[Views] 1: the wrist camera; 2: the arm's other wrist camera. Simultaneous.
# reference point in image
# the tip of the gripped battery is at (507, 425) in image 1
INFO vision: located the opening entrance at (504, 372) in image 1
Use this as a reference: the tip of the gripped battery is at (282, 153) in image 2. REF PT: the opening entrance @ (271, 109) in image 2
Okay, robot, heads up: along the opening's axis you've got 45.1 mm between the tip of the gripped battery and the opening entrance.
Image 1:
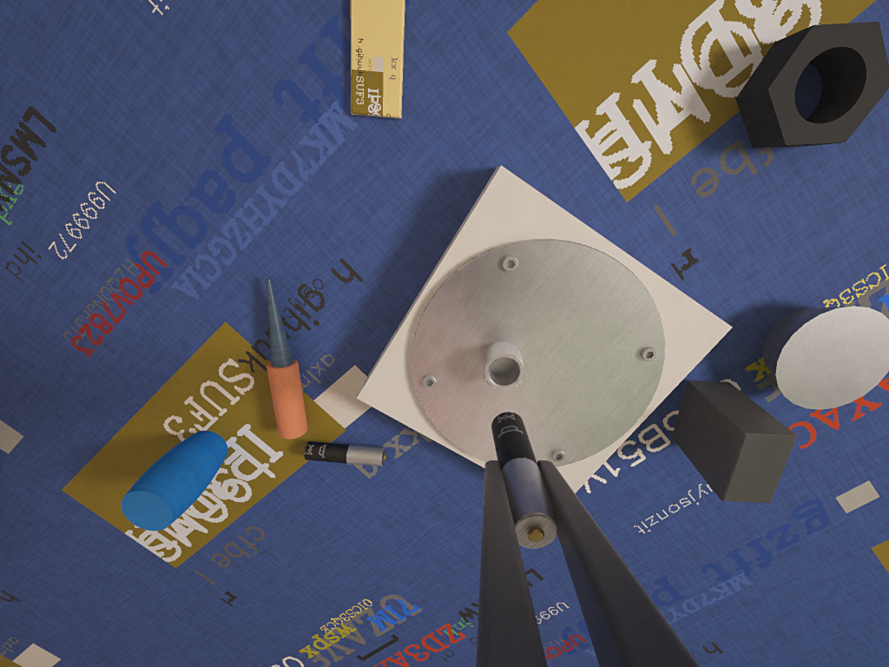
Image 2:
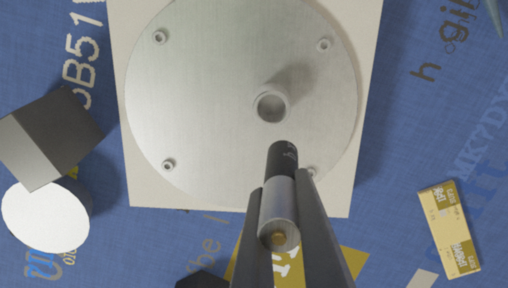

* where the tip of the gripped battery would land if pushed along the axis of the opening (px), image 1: (497, 366)
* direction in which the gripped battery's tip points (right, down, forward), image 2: [0.08, -0.43, 0.90]
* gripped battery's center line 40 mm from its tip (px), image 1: (531, 518)
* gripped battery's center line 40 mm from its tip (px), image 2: (279, 226)
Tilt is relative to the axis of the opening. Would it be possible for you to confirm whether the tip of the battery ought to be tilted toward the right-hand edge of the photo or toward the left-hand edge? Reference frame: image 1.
It ought to be tilted toward the right-hand edge.
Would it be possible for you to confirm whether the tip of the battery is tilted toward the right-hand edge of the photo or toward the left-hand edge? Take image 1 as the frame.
It is tilted toward the left-hand edge.
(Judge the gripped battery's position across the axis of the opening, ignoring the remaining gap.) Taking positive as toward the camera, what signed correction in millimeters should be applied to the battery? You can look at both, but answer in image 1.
-3.4 mm
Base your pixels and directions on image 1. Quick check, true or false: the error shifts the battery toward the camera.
True
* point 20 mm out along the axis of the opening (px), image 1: (508, 395)
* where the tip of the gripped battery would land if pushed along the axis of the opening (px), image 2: (280, 111)
